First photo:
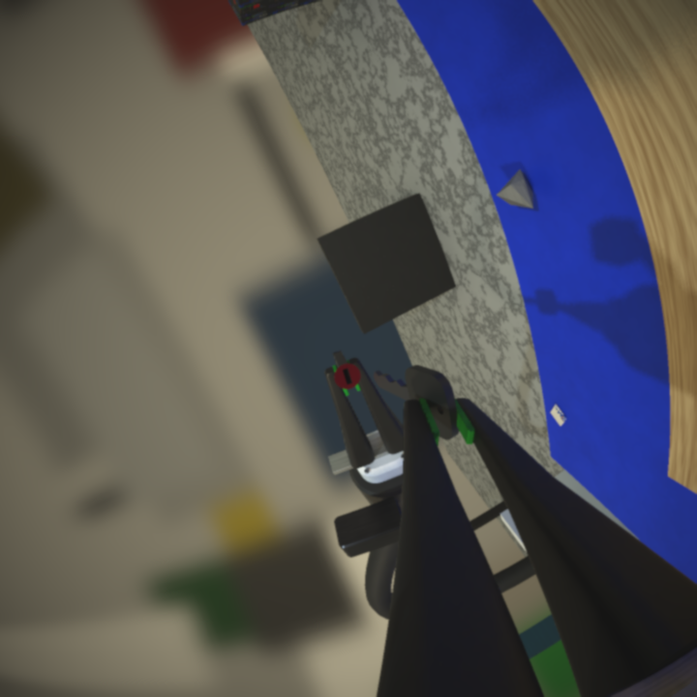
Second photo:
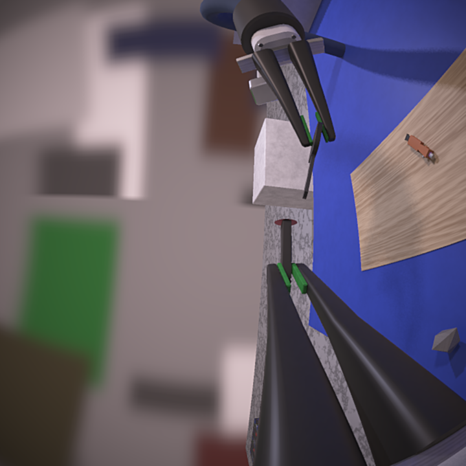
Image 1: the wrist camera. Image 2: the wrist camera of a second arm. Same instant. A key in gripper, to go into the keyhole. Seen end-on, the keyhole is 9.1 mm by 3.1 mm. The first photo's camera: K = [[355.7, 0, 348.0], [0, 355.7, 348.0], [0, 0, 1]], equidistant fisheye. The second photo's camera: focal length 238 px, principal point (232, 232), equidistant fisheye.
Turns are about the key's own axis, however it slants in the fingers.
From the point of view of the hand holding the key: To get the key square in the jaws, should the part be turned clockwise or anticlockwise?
clockwise
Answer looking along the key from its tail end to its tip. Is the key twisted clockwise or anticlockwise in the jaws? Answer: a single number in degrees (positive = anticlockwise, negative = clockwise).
16
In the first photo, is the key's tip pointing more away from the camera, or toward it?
away
